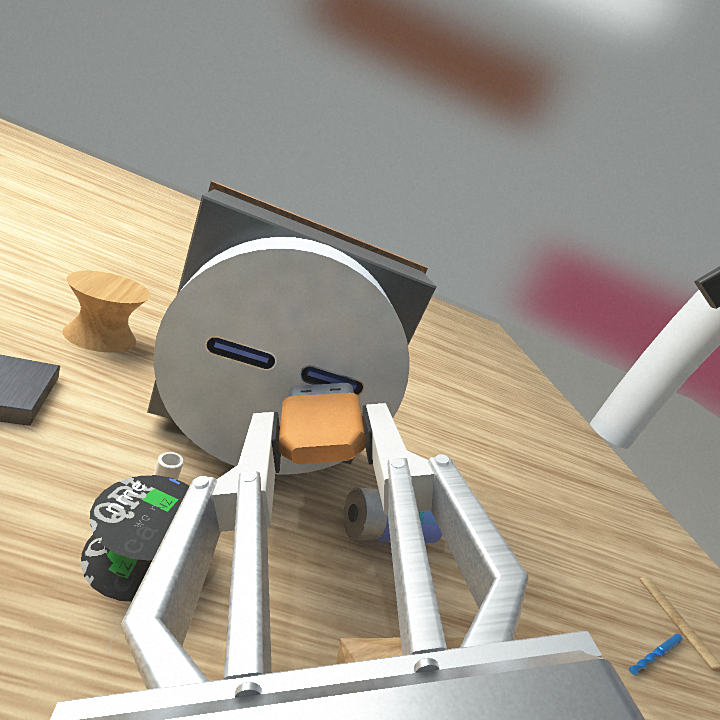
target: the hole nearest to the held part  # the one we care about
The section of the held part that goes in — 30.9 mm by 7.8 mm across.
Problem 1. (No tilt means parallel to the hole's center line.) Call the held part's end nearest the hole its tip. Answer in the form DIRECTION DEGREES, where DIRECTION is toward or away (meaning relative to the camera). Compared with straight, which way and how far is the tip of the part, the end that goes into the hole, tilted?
toward 3

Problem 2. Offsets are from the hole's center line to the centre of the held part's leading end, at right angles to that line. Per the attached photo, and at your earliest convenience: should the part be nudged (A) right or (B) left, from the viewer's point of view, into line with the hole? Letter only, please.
A

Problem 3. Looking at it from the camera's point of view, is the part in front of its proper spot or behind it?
behind

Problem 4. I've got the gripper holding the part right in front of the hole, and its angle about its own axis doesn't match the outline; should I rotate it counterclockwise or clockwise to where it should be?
Rotate it 24° clockwise.

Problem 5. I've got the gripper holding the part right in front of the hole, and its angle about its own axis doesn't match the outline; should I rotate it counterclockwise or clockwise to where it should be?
Rotate it 24° clockwise.

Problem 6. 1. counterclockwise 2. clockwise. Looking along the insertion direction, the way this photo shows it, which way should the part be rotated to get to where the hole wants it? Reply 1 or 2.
2
